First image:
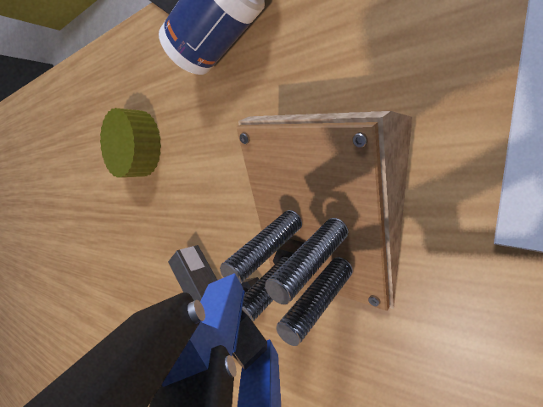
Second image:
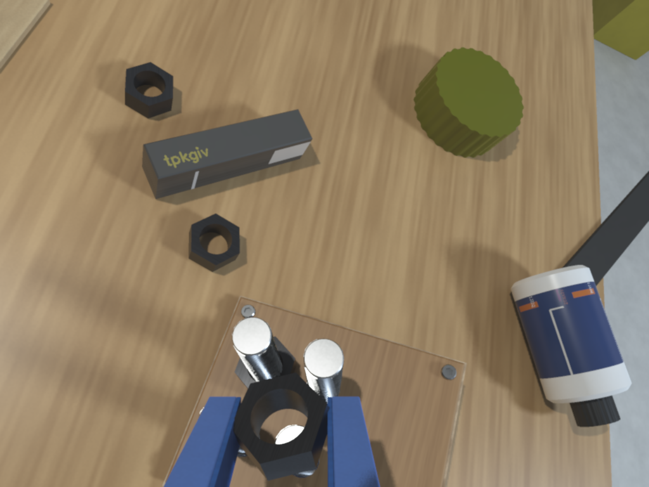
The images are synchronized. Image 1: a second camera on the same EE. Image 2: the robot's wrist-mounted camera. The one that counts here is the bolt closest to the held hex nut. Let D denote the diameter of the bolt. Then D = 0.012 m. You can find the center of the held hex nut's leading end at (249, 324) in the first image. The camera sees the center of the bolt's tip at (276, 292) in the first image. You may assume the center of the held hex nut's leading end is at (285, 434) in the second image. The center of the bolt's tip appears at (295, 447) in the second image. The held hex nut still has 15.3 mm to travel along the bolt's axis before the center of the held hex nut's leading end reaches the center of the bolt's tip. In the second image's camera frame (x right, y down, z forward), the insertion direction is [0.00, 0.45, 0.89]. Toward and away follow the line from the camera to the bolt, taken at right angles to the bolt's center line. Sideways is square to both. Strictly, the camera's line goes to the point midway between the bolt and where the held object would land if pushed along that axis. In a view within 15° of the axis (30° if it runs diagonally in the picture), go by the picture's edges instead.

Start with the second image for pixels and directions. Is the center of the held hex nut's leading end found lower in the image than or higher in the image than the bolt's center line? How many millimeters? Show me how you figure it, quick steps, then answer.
Leading end at (285, 434), bolt at (295, 447)
Gap along the axis ≈ 15.3 mm
Pushed straight on, it lands at (289, 440)
Its miss has a component of 7.1 px up in the image
Scale that way ≈ 4.05 px/mm
Offset = 7.1 / 4.05 = 1.8 mm
=> 1.8 mm higher
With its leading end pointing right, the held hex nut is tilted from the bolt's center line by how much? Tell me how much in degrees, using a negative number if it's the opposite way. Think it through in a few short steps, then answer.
Leading end at (285, 434)
10 mm back along its center line: (279, 415)
If it were straight, that would be at (282, 429)
The difference has a component of 4.1 px left
At about 4.49 px/mm, that's 4.1 / 4.49 = 0.9 mm
Its rear end leans asin(0.9 / 10) = 5° that way, so its leading end points right
=> 5
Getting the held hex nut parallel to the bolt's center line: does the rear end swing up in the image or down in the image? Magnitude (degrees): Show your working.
Leading end at (285, 434)
10 mm back along its center line: (279, 415)
If it were straight, that would be at (282, 429)
The difference has a component of 14.4 px up in the image
At about 4.74 px/mm, that's 14.4 / 4.74 = 3.0 mm
Its rear end leans asin(3.0 / 10) = 17° that way, so its leading end points down in the image
=> 17° down
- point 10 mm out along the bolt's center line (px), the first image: (260, 310)
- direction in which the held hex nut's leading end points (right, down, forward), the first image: [0.74, -0.55, 0.39]
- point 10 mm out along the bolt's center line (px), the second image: (293, 444)
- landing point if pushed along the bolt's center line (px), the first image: (275, 296)
